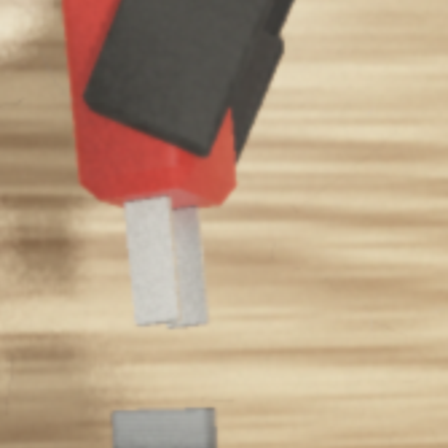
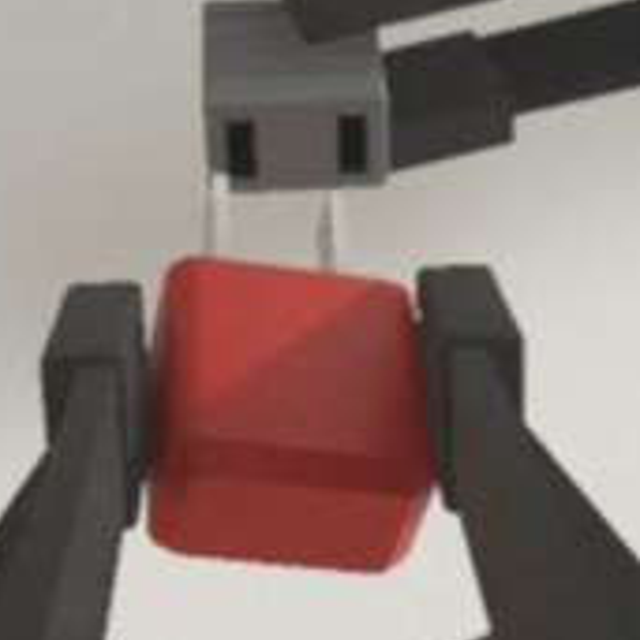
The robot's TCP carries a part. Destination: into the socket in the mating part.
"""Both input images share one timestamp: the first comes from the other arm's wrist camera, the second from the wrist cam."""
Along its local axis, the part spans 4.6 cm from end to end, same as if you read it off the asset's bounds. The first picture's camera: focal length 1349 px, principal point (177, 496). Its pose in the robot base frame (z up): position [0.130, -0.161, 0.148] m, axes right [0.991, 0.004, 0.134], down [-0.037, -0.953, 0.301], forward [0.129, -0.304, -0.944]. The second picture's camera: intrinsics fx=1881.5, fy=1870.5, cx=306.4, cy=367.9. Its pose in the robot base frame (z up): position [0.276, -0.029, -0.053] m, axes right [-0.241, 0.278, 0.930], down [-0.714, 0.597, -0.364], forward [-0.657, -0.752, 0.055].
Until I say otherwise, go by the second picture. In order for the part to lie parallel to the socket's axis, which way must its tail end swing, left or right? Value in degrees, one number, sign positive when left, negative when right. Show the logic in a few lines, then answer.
Leading end at (272, 201)
30 mm back along its center line: (284, 400)
If it were straight, that would be at (281, 386)
The difference has a component of 2.2 px right
At about 10.24 px/mm, that's 2.2 / 10.24 = 0.2 mm
Its tail end leans asin(0.2 / 30) = 0° that way
Final answer: 0

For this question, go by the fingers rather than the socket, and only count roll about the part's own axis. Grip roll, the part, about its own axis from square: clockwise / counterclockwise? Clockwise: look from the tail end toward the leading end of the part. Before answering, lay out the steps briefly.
Across its leading end, its midline runs from (208, 193) to (335, 210)
Square in the fingers, that would run from (207, 205) to (337, 198)
So it's rolled about 14° clockwise
Final answer: Clockwise

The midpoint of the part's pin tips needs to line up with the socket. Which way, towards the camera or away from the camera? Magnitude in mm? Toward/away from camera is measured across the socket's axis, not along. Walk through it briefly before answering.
The second picture: leading end at (272, 201), socket at (296, 147)
The first picture: leading end at (174, 325), socket at (166, 408)
Let g be the gap along the axis, d the offset away from the second picture's camera, and s the offset to the right in the second picture
s ≈ -3.1 mm
In the second picture it looks 5.7 mm out along the axis: 0.58 g + 0.82 d + 0.01 s = 5.7
In the first picture it looks 11.6 mm out along the axis: 1.0 g = 11.6
Solving: g = 11.6 mm, d = -1.2 mm
Final answer: 1.2 mm away

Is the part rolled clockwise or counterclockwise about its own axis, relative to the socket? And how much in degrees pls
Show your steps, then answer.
Across its leading end, its midline runs from (208, 193) to (335, 210)
Matched to the socket, that would run from (207, 205) to (337, 198)
So it's rolled about 14° clockwise
Final answer: 14 deg clockwise

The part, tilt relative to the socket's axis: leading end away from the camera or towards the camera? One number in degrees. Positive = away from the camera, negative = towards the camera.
-4

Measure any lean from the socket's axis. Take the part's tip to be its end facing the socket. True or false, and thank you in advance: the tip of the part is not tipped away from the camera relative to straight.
True
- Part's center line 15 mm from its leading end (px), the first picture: (164, 218)
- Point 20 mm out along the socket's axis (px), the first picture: (162, 263)
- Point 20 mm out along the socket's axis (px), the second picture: (303, 256)
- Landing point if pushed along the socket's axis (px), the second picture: (269, 141)
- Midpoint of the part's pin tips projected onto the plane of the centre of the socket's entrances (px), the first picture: (176, 408)

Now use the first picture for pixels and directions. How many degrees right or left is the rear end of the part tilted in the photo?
4° left.
